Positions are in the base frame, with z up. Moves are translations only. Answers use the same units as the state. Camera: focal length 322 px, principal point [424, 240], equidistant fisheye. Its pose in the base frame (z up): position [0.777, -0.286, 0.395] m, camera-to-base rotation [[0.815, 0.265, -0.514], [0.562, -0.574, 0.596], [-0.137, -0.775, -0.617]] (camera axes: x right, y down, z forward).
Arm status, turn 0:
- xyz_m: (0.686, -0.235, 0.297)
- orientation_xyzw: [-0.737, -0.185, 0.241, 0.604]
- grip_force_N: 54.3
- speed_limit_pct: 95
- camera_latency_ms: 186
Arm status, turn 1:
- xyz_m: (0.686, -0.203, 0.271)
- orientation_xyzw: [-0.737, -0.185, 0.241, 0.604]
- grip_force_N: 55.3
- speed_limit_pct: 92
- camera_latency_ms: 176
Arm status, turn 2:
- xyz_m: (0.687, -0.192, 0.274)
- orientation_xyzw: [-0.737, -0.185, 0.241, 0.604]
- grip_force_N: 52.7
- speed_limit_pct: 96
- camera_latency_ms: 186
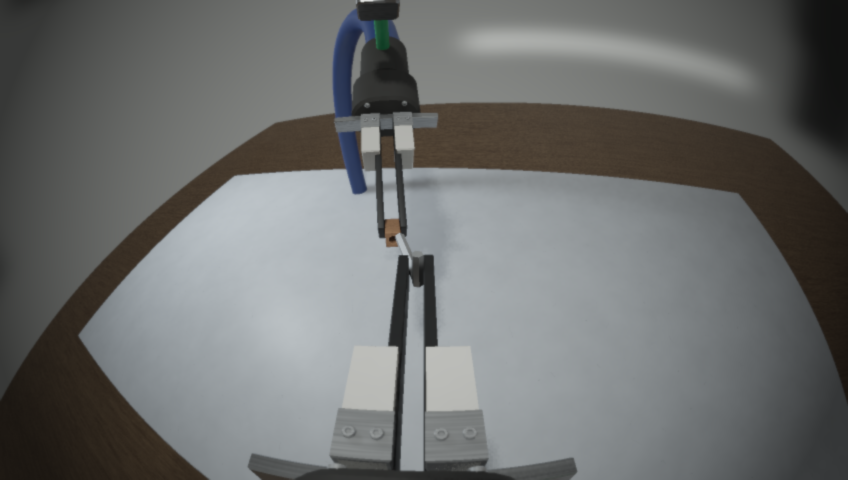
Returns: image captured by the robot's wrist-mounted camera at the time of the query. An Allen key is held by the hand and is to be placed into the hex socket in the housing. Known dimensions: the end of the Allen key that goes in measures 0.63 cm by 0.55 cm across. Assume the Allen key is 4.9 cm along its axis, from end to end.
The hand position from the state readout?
(0.687, -0.192, 0.274)
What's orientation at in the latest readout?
[-0.737, -0.185, 0.241, 0.604]
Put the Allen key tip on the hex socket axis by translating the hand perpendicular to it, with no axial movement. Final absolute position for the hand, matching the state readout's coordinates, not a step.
(0.684, -0.198, 0.256)
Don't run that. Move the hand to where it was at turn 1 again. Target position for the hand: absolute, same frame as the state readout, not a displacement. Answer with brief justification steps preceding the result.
Now at (0.687, -0.192, 0.274)
Move by (-0.001, -0.011, -0.003)
x: 0.687 - 0.001 = 0.686
y: -0.192 - 0.011 = -0.203
z: 0.274 - 0.003 = 0.271
Answer: (0.686, -0.203, 0.271)
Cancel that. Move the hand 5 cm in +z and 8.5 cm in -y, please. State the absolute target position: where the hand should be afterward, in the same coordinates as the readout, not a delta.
(0.687, -0.277, 0.324)
